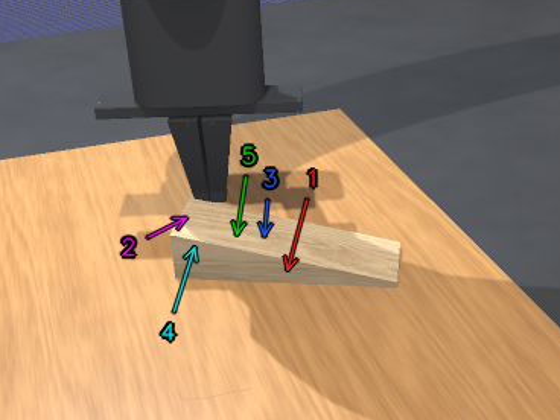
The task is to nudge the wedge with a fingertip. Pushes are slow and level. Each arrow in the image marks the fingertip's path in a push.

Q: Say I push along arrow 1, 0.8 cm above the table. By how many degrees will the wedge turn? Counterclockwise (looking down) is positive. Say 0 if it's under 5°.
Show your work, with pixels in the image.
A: The push goes from (307, 199) to (287, 269).
In the image, it goes mostly down.
The center of mass is at (262, 247).
The push's line passes right of the center of mass.
Pushing down, right of the center of mass, turns it clockwise.
Answer: -48
